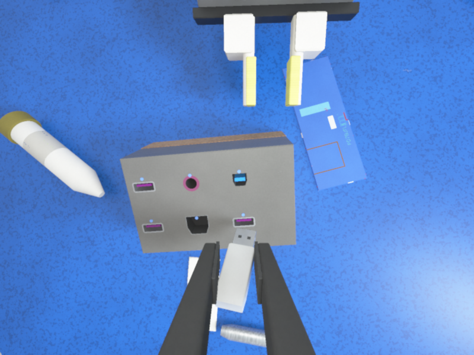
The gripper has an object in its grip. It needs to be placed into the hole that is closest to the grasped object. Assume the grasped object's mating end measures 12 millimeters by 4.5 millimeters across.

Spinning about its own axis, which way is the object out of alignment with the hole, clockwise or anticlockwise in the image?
It's out clockwise.
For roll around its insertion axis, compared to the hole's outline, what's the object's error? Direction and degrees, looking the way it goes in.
Clockwise 6.1°
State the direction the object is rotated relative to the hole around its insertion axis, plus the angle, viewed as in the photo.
clockwise, 6.1°
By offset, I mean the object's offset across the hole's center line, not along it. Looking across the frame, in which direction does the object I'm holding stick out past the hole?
To the right.
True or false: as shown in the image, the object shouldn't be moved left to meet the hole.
False
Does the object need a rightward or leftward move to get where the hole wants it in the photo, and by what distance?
Leftward, 1.7 mm
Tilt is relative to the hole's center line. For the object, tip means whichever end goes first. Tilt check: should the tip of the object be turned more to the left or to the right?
left
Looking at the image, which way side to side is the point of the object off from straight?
Right
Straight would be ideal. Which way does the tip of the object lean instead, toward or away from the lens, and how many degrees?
Toward the lens, 24.9°
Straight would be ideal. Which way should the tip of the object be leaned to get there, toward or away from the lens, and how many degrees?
Away from the lens, 24.9°
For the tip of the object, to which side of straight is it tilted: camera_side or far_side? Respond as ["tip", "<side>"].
["tip", "camera_side"]
